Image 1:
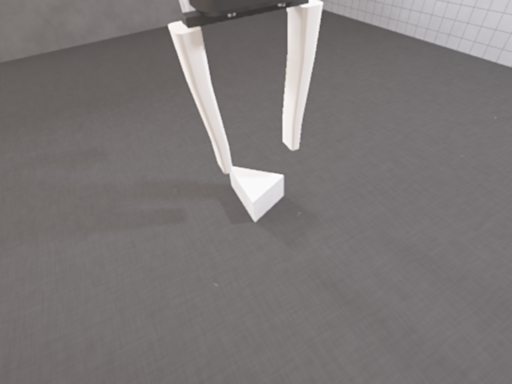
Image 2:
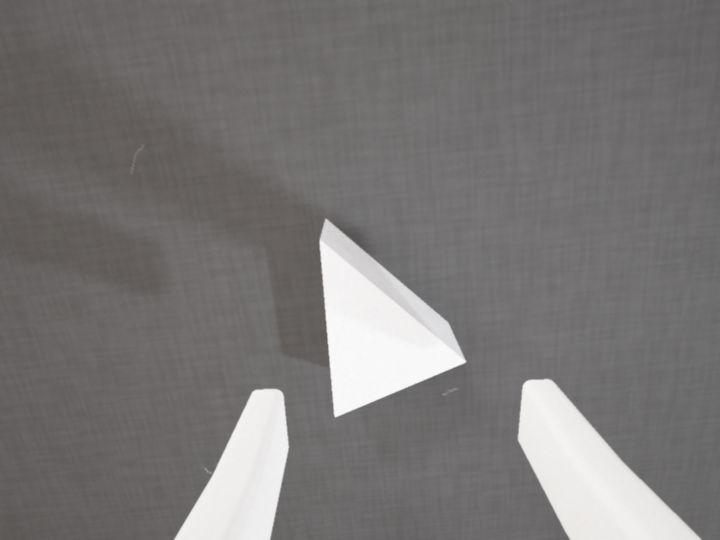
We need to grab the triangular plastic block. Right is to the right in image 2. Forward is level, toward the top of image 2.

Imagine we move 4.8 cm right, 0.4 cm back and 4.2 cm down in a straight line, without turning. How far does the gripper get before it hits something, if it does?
About 5.2 cm
